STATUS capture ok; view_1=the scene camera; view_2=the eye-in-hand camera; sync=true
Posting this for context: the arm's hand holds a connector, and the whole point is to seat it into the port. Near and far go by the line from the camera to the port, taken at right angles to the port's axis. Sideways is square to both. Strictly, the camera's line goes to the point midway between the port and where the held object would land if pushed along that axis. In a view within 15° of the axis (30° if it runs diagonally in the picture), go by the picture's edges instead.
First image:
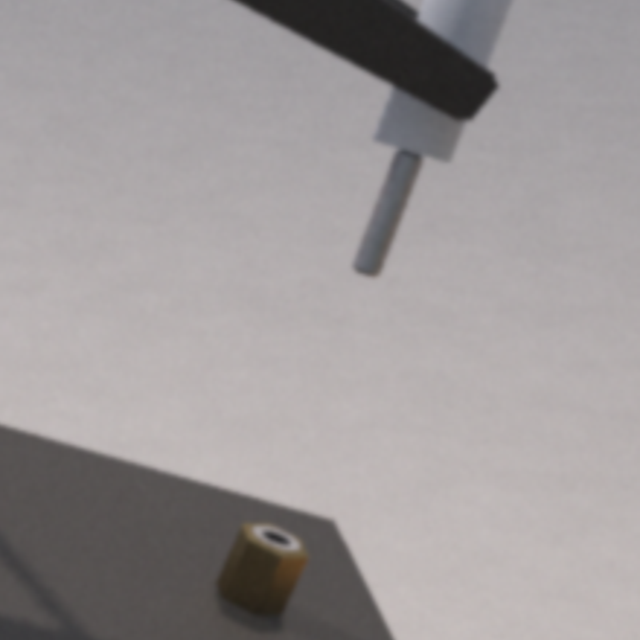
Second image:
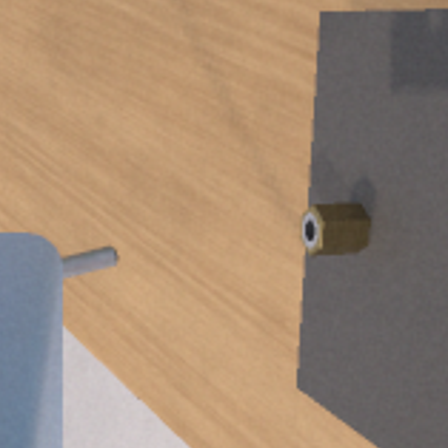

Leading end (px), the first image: [364, 274]
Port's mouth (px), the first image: [276, 538]
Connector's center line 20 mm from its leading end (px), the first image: [416, 138]
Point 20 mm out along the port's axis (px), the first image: [331, 418]
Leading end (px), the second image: [115, 254]
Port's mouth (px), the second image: [310, 230]
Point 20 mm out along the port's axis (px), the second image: [215, 234]
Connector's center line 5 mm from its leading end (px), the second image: [90, 261]
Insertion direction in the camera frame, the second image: [0.97, -0.06, 0.24]
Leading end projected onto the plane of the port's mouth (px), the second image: [317, 244]
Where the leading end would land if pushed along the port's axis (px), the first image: [251, 525]
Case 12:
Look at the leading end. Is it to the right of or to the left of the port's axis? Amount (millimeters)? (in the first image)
4.0 mm left
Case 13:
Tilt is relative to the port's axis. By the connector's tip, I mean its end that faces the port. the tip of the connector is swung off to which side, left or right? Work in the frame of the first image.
right
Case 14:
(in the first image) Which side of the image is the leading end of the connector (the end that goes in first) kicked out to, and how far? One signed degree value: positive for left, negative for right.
-3°
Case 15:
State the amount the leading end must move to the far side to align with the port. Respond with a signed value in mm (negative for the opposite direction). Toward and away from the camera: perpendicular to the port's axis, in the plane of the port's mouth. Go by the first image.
-1.0
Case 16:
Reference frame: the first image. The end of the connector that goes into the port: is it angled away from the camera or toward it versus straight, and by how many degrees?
Toward the camera, 11°
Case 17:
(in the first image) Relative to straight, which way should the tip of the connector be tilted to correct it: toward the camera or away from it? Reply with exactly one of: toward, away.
away
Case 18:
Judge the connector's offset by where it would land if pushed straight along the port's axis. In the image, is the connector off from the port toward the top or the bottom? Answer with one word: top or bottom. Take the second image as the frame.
bottom
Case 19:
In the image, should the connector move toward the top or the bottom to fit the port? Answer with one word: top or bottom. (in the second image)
top
